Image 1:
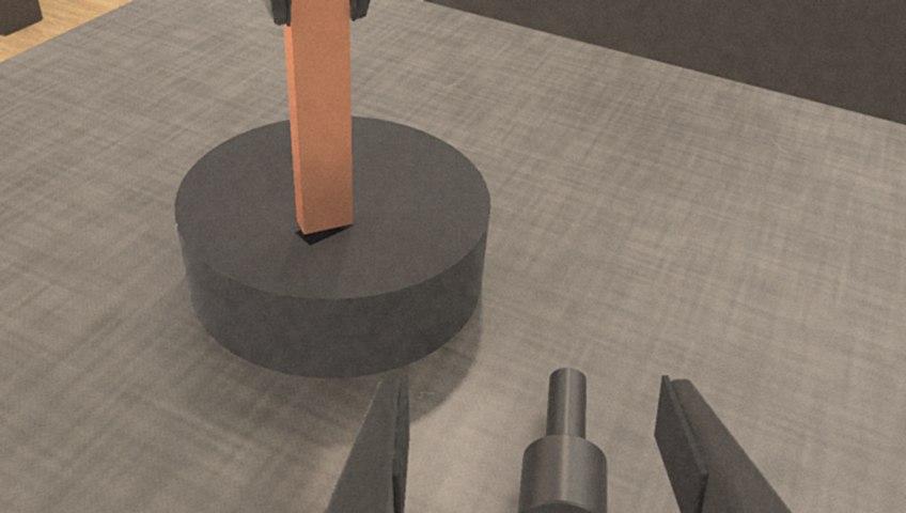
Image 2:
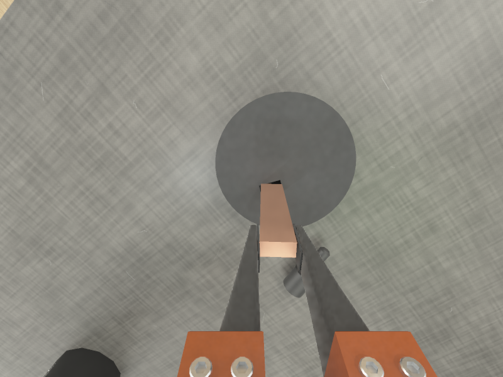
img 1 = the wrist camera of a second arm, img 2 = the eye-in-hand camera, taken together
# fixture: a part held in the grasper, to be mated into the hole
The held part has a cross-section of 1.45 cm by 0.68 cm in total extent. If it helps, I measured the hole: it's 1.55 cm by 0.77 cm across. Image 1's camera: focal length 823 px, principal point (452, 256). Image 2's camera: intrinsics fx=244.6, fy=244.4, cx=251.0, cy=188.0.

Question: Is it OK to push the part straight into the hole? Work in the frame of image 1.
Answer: No. Twist the part 17° counterclockwise, as seen from its tail end. Then push it straight in.
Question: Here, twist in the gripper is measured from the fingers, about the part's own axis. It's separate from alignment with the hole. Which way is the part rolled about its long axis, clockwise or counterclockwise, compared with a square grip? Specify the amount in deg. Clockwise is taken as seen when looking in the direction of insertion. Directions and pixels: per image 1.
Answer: 0°
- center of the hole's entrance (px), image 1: (324, 229)
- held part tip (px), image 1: (324, 222)
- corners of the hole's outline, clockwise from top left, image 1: (294, 232), (338, 213), (354, 225), (310, 245)
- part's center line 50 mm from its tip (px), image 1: (318, 63)
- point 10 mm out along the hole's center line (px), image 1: (323, 201)
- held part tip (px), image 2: (271, 188)
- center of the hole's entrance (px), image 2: (270, 187)
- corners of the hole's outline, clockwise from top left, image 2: (258, 185), (280, 179), (283, 190), (261, 195)
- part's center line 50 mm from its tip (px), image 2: (274, 219)
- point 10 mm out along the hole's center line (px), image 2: (271, 192)
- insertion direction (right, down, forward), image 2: [0.04, -0.31, 0.95]
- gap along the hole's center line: 2 mm
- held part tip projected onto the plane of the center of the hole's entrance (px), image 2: (271, 187)
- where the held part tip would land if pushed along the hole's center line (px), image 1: (325, 228)
